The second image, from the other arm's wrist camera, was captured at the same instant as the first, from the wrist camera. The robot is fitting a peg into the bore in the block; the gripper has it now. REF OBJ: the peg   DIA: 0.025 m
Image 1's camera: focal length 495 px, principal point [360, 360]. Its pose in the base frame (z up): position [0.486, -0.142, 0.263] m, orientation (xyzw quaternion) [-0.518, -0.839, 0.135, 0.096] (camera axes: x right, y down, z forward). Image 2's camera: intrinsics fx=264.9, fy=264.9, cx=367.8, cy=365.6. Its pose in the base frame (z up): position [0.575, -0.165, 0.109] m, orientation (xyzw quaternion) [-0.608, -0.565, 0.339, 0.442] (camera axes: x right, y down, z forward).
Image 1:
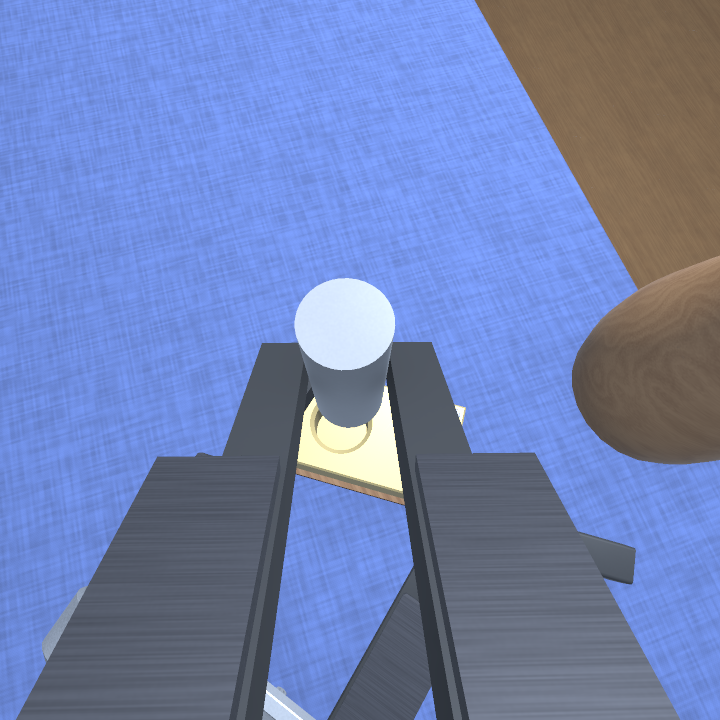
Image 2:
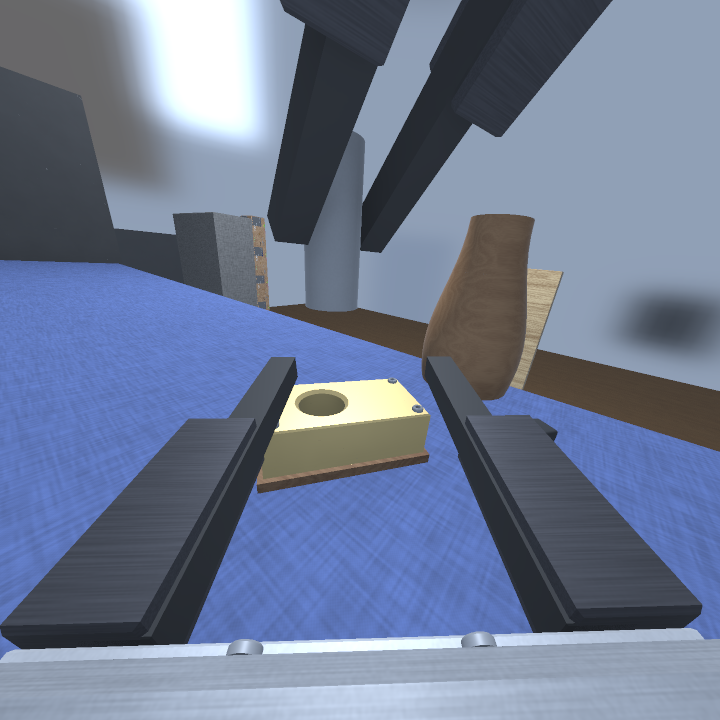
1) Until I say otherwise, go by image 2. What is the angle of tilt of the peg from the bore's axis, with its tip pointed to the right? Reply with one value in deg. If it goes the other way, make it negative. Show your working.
Tip at [331, 306]
50 mm back along its center line: [333, 186]
If it were straight, that would be at [335, 186]
The difference has a component of 2.7 px to the left
At about 2.43 px/mm, that's 2.7 / 2.43 = 1.1 mm
Its tail end leans asin(1.1 / 50) = 1° that way, so its tip points to the right
Answer: 1
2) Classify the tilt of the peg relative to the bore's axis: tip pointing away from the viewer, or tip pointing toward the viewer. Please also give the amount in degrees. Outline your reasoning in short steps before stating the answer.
If it were straight, the peg would be seen about 80° from end-on
It's seen about 80° from end-on
Its tail end leans 80 - 80 = 0°
Answer: 0 deg
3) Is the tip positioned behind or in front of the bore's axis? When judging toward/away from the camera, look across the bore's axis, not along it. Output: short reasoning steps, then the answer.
Tip at [331, 306], bore at [322, 401]
Gap along the axis ≈ 52.9 mm
Pushed straight in, it lands at [328, 400]
Its miss has a component of 0.9 px away from the viewer
Scale that way ≈ 0.9 px/mm
Offset = 0.9 / 0.9 = 1.0 mm
Answer: Behind
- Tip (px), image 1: [349, 394]
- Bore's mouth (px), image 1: [341, 422]
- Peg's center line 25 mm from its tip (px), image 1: [347, 373]
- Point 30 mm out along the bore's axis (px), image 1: [340, 407]
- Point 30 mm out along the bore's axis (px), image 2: [323, 351]
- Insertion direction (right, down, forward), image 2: [-0.09, 0.92, 0.38]
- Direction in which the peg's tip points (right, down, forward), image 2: [-0.06, 0.92, 0.38]
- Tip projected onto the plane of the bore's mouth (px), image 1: [348, 423]
